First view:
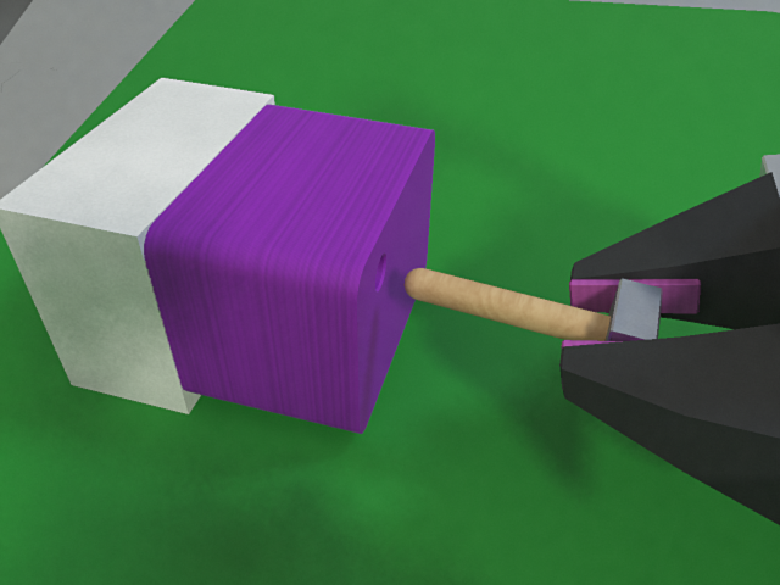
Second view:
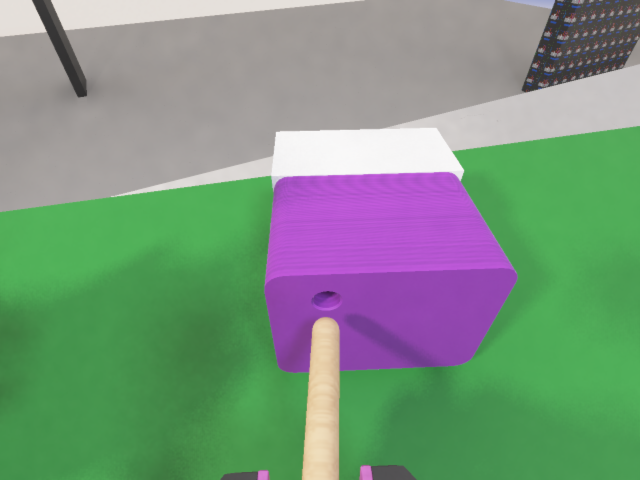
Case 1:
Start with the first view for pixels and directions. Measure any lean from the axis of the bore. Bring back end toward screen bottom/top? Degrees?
Toward screen top, 3.4°
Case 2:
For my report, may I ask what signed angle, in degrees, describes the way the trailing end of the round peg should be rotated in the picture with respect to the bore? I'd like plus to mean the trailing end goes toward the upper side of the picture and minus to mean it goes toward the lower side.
+3.4°
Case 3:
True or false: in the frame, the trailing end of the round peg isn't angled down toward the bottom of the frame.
False
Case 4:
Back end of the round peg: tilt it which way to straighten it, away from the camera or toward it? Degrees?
Away from the camera, 3.6°
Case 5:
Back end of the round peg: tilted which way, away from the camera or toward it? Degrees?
Toward the camera, 3.6°
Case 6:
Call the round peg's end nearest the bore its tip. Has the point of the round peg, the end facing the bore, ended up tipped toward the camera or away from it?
Away from it
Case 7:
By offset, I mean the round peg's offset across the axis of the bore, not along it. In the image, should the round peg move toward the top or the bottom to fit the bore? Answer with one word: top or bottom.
top
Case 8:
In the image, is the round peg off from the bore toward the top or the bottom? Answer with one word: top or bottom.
bottom
